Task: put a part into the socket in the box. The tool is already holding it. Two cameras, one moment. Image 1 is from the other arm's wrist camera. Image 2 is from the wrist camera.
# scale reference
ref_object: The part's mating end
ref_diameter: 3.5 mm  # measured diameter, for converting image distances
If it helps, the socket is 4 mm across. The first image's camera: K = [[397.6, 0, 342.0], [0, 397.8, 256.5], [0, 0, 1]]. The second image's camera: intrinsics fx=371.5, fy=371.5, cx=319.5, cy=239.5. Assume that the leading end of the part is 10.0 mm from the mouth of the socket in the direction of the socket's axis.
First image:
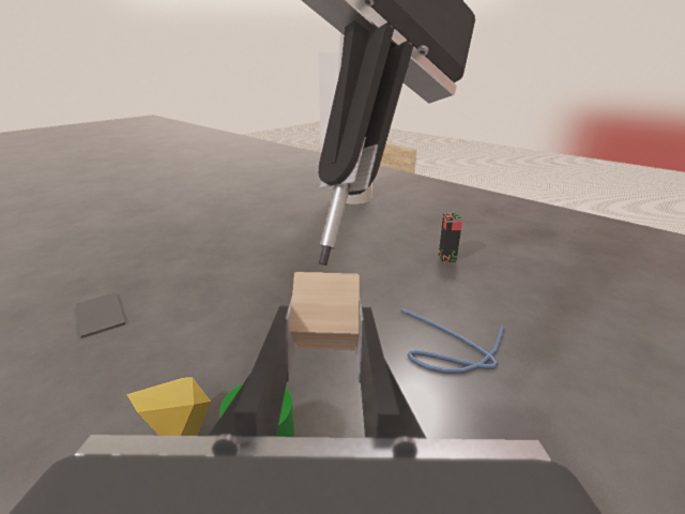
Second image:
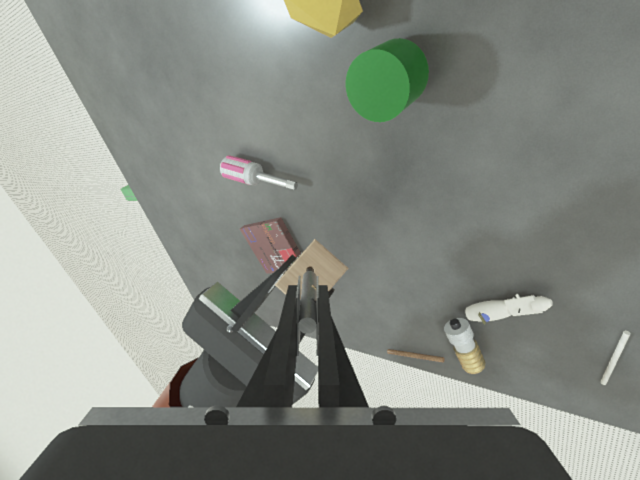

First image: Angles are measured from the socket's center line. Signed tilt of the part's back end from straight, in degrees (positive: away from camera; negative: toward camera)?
-15.8°

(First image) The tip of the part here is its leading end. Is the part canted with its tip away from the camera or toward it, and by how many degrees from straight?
Tip away from the camera, 15.8°

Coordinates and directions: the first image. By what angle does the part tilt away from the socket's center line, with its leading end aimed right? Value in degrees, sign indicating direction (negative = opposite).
-11.1

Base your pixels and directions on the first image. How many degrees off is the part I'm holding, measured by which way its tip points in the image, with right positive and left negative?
-11.1°

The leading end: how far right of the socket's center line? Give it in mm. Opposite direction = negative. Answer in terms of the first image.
0.0
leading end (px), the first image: (322, 264)
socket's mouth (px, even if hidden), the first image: (321, 288)
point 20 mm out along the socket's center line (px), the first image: (323, 242)
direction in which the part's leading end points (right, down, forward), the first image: [-0.24, 0.96, -0.14]
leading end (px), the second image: (310, 271)
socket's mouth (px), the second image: (310, 270)
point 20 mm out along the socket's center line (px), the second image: (309, 272)
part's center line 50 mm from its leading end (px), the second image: (307, 324)
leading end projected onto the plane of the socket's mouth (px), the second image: (310, 270)
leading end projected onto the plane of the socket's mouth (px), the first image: (321, 288)

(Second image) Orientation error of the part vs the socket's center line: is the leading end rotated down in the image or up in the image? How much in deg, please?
up, 19.2 degrees

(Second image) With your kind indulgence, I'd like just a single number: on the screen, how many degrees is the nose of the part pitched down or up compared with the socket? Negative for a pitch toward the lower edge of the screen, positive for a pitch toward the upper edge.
+19.2°
